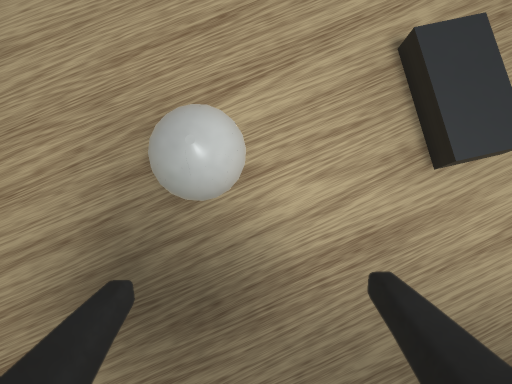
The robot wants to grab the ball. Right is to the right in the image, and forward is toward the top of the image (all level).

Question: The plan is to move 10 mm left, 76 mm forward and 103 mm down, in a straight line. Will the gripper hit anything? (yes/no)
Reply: yes

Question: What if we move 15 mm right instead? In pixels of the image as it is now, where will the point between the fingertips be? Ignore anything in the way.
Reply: (305, 287)

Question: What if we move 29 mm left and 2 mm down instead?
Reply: (147, 286)
